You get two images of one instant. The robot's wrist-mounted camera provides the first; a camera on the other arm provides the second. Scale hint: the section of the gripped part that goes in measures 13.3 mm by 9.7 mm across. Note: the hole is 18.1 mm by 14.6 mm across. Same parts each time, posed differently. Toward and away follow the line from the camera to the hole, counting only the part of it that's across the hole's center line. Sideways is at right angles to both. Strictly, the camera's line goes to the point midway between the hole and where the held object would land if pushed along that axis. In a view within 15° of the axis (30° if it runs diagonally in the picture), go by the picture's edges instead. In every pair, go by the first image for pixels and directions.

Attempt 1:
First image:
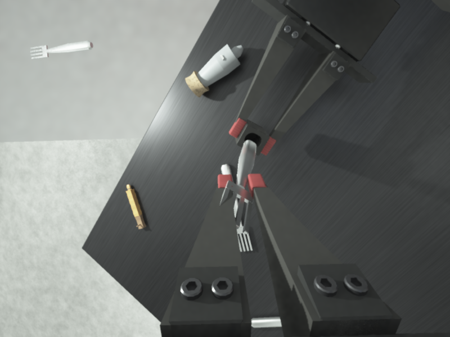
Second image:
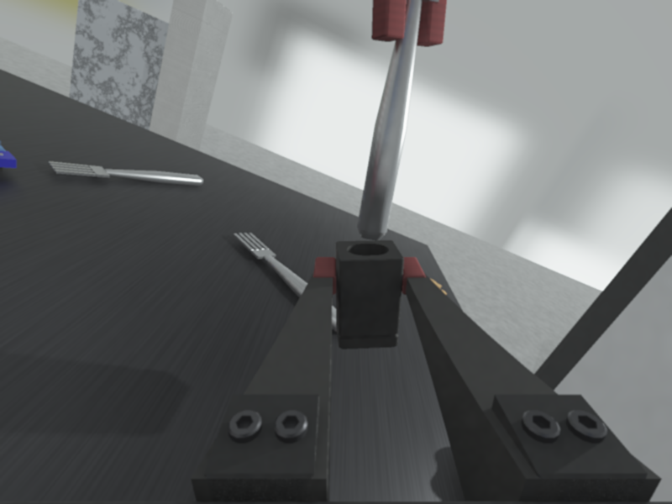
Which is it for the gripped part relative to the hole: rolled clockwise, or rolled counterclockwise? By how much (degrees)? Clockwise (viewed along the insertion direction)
clockwise, 3°
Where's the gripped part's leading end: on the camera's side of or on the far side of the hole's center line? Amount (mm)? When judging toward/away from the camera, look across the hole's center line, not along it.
far side, 1.2 mm
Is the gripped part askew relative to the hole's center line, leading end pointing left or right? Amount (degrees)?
right, 11°
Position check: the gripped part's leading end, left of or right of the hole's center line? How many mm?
left, 4.1 mm
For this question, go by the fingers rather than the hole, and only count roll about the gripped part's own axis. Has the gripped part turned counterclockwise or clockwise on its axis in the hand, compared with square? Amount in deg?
clockwise, 30°
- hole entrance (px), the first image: (253, 140)
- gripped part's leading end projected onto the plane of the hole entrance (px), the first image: (249, 143)

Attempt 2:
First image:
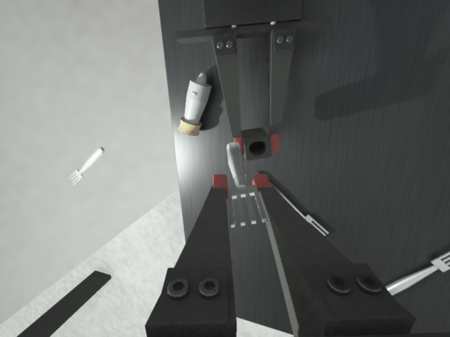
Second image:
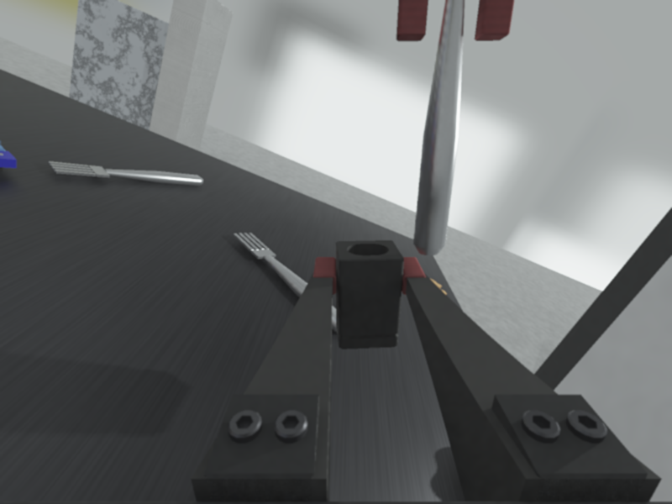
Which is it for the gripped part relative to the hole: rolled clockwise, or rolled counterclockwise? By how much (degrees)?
counterclockwise, 2°
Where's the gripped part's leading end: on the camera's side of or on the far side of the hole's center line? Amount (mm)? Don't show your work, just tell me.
camera's side, 13.2 mm
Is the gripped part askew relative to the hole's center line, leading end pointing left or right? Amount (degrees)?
right, 1°
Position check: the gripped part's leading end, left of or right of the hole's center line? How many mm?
left, 21.7 mm
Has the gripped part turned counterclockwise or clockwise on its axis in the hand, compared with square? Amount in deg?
counterclockwise, 10°
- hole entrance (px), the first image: (257, 148)
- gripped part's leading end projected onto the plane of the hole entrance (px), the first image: (233, 145)

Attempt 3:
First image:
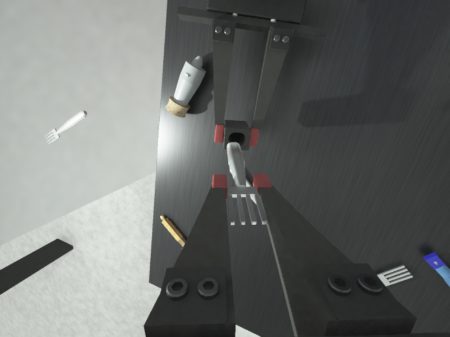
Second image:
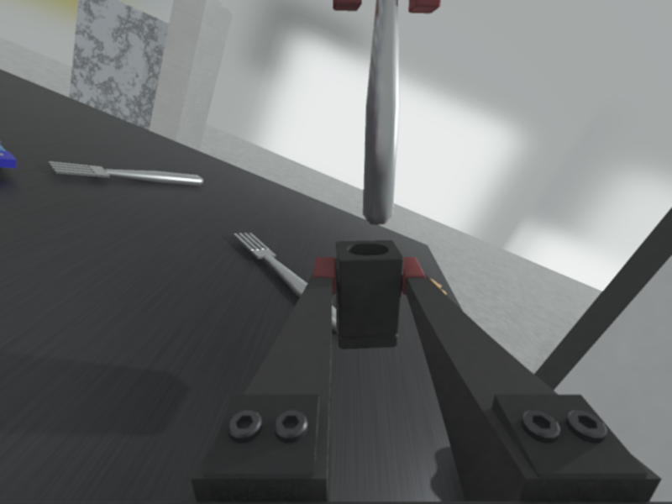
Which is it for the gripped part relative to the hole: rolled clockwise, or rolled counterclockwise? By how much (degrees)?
counterclockwise, 4°
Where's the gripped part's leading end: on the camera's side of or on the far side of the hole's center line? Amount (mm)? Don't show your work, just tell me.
far side, 2.7 mm
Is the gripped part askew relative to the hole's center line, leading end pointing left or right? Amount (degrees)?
0°
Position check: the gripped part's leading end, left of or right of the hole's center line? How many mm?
left, 5.5 mm
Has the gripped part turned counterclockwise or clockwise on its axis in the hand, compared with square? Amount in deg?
0°
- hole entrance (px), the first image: (237, 139)
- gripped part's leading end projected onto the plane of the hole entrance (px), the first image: (232, 142)

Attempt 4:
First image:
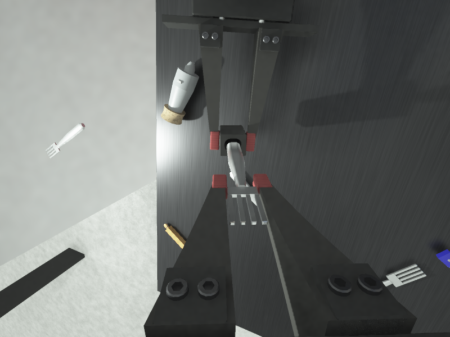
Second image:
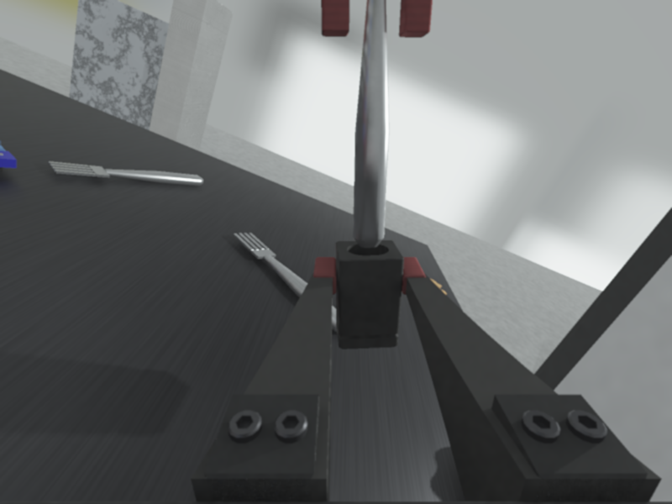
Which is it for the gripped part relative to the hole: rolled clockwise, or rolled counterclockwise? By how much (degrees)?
0°
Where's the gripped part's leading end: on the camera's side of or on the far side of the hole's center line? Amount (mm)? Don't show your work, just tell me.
0.0 mm
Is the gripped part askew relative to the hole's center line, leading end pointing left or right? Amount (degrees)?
0°
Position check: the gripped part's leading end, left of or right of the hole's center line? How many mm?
0.0 mm
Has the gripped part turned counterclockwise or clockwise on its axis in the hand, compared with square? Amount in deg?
0°
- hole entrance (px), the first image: (233, 145)
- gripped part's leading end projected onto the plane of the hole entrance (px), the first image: (233, 145)
